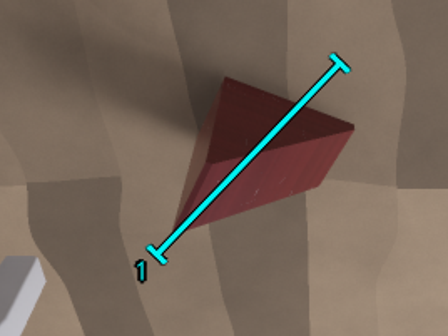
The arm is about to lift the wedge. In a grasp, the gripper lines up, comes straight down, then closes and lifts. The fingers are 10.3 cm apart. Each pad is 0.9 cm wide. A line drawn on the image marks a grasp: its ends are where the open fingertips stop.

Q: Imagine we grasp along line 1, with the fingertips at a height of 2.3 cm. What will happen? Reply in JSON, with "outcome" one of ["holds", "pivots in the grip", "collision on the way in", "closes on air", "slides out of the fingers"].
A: {"outcome": "holds"}
